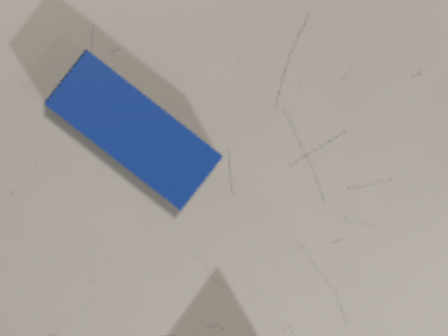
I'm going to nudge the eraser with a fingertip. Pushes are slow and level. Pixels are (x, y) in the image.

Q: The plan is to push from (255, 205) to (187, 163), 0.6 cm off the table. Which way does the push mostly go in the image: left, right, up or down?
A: left

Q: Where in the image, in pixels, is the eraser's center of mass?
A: (131, 128)

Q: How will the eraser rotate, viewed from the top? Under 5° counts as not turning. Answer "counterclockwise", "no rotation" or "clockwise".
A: no rotation
